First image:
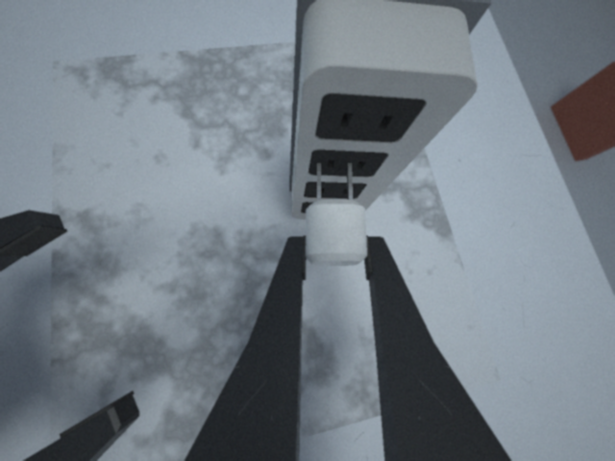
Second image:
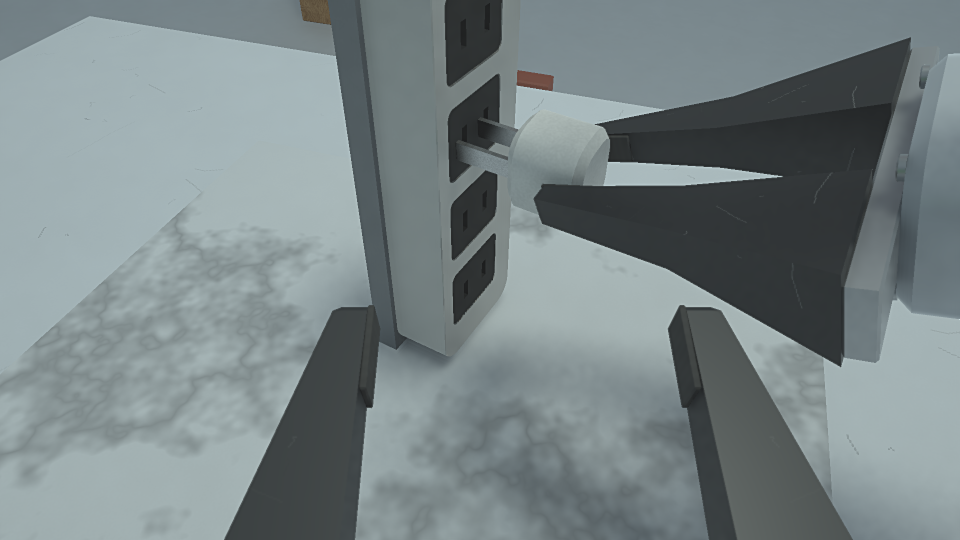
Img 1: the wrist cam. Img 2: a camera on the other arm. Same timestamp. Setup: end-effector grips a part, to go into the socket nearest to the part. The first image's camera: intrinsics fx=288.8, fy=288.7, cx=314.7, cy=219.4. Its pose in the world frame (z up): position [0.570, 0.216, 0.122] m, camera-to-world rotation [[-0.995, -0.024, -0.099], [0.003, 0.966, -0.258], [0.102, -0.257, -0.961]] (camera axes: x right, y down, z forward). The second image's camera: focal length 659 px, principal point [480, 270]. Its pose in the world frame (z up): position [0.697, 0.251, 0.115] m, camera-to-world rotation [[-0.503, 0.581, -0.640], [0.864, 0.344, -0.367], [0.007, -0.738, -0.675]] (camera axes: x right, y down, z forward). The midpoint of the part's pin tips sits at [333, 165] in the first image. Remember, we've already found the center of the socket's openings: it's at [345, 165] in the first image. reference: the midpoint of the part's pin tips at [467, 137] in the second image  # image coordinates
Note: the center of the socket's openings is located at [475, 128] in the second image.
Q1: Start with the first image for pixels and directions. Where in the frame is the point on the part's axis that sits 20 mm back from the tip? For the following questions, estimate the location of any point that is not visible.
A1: [334, 211]

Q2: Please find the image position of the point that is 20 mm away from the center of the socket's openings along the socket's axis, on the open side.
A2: [347, 210]

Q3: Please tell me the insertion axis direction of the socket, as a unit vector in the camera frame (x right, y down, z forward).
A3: [0.00, -0.97, 0.26]

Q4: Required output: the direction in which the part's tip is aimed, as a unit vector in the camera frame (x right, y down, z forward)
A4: [0.00, -0.97, 0.24]

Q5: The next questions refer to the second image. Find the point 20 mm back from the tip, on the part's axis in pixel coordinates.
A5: [527, 158]

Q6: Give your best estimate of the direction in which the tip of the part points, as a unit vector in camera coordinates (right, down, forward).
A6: [-0.86, -0.36, 0.35]

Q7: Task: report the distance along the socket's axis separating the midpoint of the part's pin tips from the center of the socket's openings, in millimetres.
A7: 0.2

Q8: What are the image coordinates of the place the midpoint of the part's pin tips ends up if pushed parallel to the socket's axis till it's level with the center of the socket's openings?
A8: [467, 137]

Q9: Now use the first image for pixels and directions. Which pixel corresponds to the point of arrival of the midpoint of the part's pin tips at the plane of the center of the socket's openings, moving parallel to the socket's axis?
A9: [333, 165]

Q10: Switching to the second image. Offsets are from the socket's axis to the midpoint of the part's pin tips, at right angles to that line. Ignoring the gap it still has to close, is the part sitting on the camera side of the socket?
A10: Yes

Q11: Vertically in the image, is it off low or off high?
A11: Low

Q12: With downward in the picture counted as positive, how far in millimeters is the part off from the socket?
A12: +3.4 mm

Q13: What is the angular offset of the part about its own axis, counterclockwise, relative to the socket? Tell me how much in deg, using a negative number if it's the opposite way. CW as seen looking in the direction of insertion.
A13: 6

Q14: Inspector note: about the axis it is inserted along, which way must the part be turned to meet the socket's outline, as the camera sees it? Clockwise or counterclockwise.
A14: clockwise

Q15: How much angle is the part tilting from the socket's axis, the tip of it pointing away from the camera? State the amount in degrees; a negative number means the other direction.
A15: -1

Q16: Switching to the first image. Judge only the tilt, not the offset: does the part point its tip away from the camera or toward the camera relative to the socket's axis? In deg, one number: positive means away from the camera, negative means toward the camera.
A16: -1

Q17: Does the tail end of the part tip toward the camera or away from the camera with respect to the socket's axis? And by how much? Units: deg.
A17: 1 degree away
